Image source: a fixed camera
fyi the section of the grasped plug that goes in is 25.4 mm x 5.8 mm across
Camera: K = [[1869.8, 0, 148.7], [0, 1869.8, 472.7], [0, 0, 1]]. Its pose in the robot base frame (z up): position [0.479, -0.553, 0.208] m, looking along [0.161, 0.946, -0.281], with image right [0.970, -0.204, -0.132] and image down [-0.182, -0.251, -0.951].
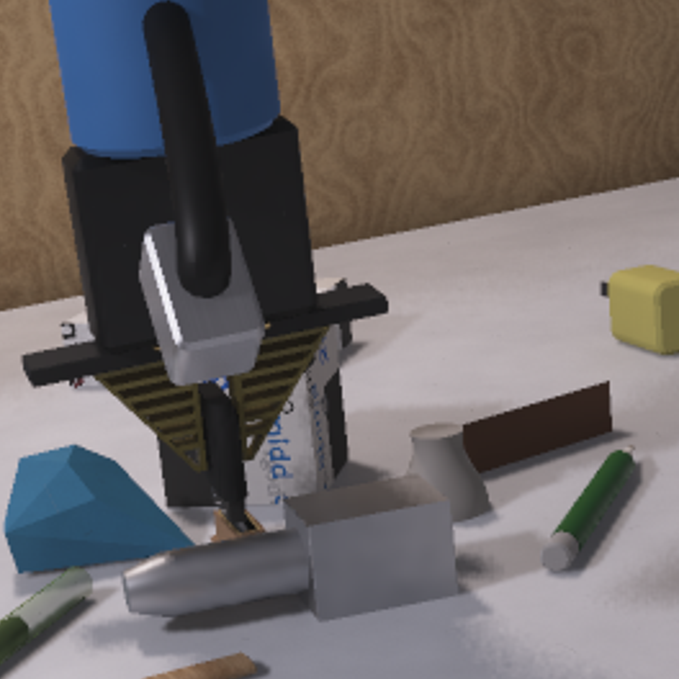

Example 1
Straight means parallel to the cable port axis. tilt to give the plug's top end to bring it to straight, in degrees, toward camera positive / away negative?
-6°
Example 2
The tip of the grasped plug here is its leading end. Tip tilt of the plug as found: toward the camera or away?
As found, the tip is tilted 6° away from the camera.
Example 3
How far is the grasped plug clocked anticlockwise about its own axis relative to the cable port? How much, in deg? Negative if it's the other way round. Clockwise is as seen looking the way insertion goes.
0
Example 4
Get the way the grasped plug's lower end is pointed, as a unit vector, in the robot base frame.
[0.03, 0.09, -1.00]
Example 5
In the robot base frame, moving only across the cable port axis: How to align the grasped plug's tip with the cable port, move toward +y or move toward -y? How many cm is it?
Can't tell exactly from this view: somewhere between 0.6 cm -y and 0.4 cm +y. I'd look again from closer, or from another side.
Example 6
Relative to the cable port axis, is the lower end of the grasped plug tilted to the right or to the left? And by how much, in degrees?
1° right
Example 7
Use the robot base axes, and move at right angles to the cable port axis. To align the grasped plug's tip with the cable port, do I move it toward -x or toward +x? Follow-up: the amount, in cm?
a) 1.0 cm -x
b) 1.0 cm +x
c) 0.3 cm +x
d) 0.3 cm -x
c
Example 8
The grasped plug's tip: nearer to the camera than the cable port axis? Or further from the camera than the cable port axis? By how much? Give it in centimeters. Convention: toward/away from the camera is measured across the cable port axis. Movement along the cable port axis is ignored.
Hard to tell from this view: somewhere between 1.0 cm nearer and 0.2 cm further. I'd look again from closer, or from another side.
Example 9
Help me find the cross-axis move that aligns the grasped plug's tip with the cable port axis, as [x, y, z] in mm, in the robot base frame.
[3.3, 2.1, 0.0]
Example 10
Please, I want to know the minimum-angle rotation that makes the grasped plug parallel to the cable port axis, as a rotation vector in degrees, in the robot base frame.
[-5, 2, 0]
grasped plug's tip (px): [229, 509]
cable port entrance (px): [239, 520]
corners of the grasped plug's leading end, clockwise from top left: [211, 498], [228, 494], [247, 521], [230, 525]
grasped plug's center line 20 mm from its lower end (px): [221, 454]
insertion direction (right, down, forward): [0.13, 0.95, 0.28]
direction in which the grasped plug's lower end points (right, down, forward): [0.14, 0.92, 0.37]
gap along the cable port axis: 0.5 cm
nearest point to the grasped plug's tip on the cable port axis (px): [237, 506]
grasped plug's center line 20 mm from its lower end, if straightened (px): [222, 452]
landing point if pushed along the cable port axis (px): [231, 523]
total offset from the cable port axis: 0.4 cm
